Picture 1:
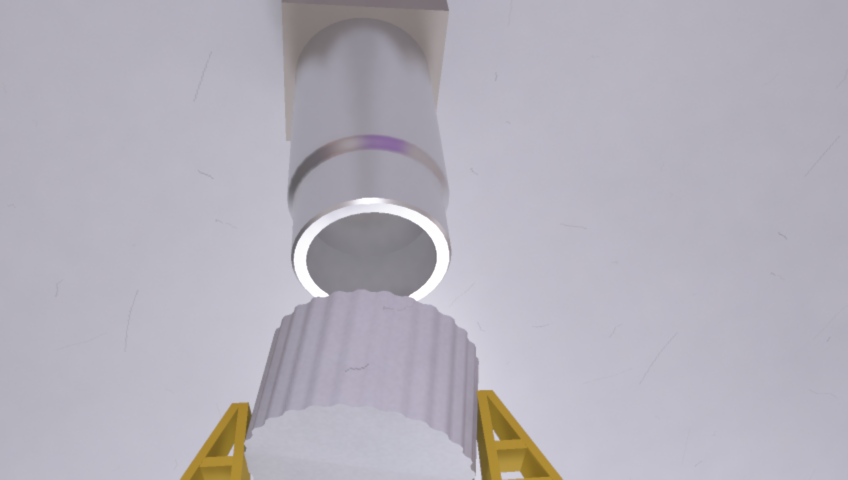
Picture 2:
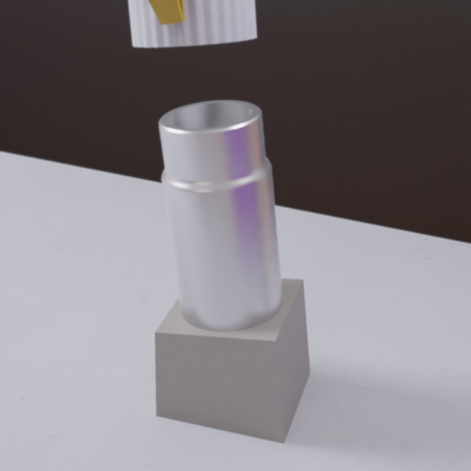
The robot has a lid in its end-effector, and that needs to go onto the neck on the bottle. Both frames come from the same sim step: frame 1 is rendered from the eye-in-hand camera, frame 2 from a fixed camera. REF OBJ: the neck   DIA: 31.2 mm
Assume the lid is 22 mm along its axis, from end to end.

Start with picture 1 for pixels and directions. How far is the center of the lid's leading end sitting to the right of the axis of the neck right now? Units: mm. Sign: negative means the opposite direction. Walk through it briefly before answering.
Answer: Leading end at (375, 359), neck at (372, 261)
Gap along the axis ≈ 22.4 mm
Pushed straight on, it lands at (371, 268)
Its miss has a component of 1.5 px to the left
Scale that way ≈ 5.13 px/mm
Offset = 1.5 / 5.13 = 0.3 mm
Final answer: -0.3

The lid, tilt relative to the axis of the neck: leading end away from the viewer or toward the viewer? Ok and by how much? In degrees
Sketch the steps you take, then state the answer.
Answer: Leading end at (375, 359)
20 mm back along its center line: (360, 462)
If it were straight, that would be at (380, 462)
The difference has a component of 0.0 px toward the viewer
At about 3.36 px/mm, that's 0.0 / 3.36 = 0.0 mm
Its rear end leans asin(0.0 / 20) = 0° that way
Final answer: 0 degrees

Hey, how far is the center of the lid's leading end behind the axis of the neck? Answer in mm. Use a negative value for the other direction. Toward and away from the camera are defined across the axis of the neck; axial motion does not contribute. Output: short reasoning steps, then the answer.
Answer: Picture 1: leading end at (375, 359), neck at (372, 261)
Picture 2: leading end at (194, 41), neck at (209, 115)
Let g be the gap along the axis, d the offset away from picture 1's camera, and s the offset to the right in picture 1
s ≈ -0.3 mm
In picture 1 it looks 17.2 mm out along the axis: 0.71 g + 0.71 d = 17.2
In picture 2 it looks -1.8 mm across the axis (right is positive): -0.97 d - 0.26 s = -1.8
Solving: g = 22.3 mm, d = 1.9 mm
Final answer: 1.9

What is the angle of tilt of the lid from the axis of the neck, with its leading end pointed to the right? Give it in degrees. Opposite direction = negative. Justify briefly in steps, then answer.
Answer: Leading end at (375, 359)
20 mm back along its center line: (360, 462)
If it were straight, that would be at (380, 462)
The difference has a component of 20.1 px to the left
At about 6.42 px/mm, that's 20.1 / 6.42 = 3.1 mm
Its rear end leans asin(3.1 / 20) = 9° that way, so its leading end points to the right
Final answer: 9

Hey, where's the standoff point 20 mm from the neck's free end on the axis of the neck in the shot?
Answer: (376, 341)

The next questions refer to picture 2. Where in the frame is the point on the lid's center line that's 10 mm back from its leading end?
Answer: (192, 6)

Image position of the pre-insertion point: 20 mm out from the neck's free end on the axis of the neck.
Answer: (202, 49)

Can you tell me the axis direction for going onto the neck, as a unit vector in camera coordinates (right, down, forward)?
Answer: [0.10, 0.90, 0.42]

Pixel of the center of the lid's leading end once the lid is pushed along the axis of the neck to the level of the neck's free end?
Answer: (203, 114)
